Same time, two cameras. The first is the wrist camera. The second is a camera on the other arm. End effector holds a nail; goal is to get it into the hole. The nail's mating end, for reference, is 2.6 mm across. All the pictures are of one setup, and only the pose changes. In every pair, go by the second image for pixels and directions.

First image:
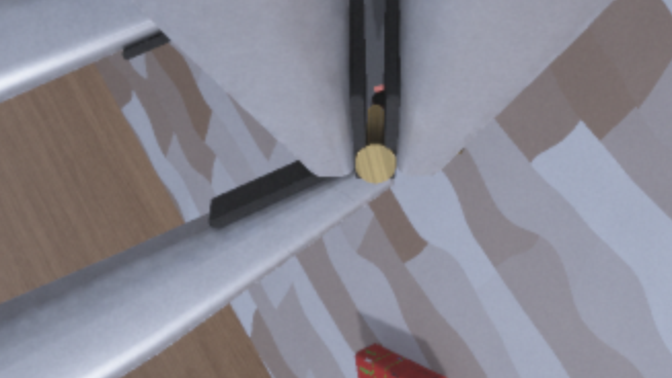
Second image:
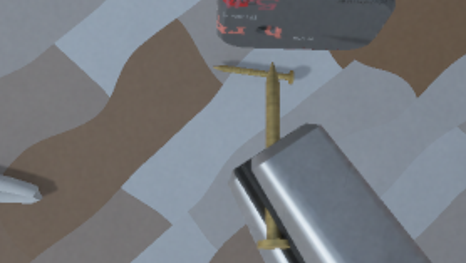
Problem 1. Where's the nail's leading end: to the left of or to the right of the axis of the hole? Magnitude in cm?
0.09 cm right
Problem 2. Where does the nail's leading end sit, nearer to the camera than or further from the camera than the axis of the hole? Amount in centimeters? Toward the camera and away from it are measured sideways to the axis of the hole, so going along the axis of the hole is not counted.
0.08 cm nearer
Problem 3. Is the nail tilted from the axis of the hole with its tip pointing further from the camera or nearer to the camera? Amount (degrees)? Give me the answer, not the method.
0°
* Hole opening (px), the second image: x=267, y=29
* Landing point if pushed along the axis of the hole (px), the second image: x=272, y=28

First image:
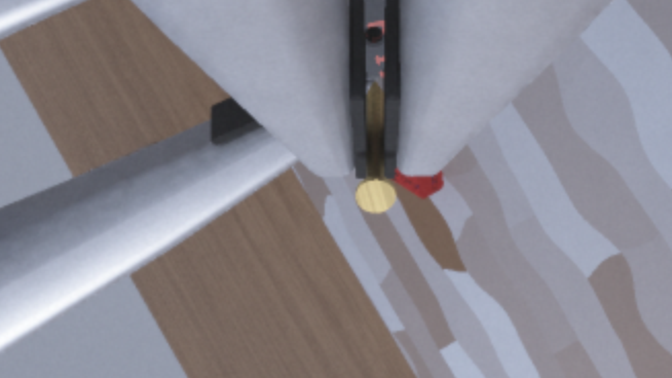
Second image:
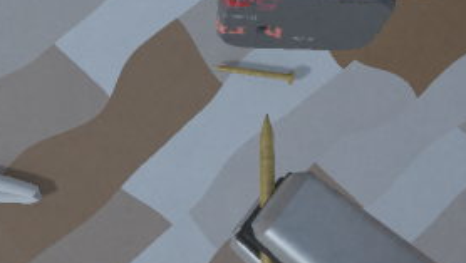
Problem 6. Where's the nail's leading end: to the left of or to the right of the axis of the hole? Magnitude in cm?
0.02 cm left
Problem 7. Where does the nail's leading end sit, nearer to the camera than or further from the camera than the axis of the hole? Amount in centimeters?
0.01 cm further
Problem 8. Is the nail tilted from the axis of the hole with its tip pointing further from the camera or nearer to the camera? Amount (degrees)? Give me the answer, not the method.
0°
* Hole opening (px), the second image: x=267, y=29
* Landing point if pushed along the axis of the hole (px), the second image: x=266, y=30
